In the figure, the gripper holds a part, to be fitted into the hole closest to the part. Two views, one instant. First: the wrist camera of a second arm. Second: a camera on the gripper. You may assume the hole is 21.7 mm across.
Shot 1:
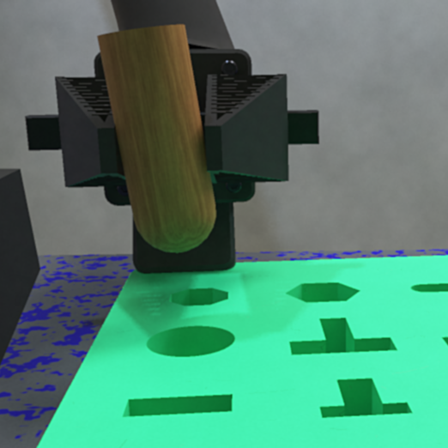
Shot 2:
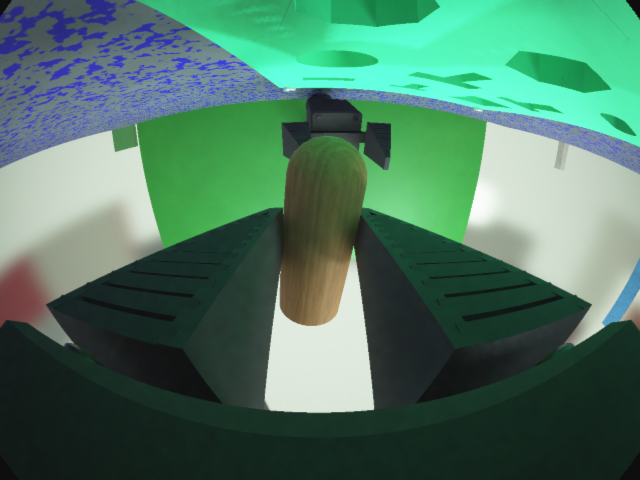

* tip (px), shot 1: x=182, y=250
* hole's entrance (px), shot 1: x=191, y=340
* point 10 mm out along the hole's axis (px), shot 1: x=188, y=301
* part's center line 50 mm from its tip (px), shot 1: x=144, y=44
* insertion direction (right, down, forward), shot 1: [0.01, 0.97, 0.25]
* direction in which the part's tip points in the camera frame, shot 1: [0.13, 0.96, 0.26]
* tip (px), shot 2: x=332, y=137
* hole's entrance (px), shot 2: x=337, y=60
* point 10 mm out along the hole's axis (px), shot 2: x=336, y=95
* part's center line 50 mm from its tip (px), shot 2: x=310, y=296
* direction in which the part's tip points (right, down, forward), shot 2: [0.12, -0.87, -0.48]
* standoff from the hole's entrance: 20.9 mm
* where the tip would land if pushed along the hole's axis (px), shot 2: x=332, y=52
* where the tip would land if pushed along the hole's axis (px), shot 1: x=186, y=329
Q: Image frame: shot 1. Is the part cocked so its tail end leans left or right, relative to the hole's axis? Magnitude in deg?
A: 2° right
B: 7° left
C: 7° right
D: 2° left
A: B
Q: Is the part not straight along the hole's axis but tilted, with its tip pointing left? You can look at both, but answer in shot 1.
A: no
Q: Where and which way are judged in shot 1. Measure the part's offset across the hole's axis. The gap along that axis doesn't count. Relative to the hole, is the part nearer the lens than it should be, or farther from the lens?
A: Farther
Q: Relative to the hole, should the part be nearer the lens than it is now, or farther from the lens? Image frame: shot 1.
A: Nearer
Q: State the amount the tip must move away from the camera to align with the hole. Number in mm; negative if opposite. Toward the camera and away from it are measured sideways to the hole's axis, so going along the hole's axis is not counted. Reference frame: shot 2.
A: +8.7
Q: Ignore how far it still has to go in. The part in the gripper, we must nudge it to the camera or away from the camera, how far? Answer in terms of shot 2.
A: Away from the camera, 8.7 mm.
